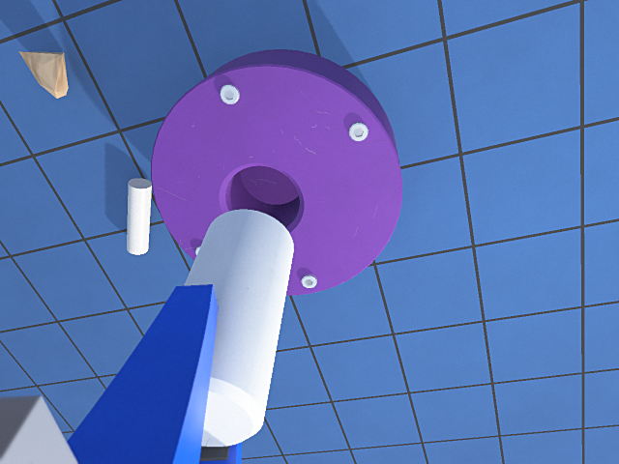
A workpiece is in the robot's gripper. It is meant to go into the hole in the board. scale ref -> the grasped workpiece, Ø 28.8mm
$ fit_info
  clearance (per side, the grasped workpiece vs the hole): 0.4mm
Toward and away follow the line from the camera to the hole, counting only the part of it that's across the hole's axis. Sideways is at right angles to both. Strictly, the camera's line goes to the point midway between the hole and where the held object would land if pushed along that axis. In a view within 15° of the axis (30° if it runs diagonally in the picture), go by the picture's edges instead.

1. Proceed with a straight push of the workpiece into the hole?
Not yet. Swing the workpiece's back end 3° left and 7° toward the camera, pivoting on its leading end. Move the workpiece 1.7 mm left and 2.2 mm away from the camera. Then push it straight in.
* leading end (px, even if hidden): (251, 241)
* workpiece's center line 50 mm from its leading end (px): (212, 370)
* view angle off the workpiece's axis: 42°
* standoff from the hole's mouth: 30.1 mm
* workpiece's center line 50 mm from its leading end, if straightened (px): (207, 351)
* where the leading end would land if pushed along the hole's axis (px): (267, 200)
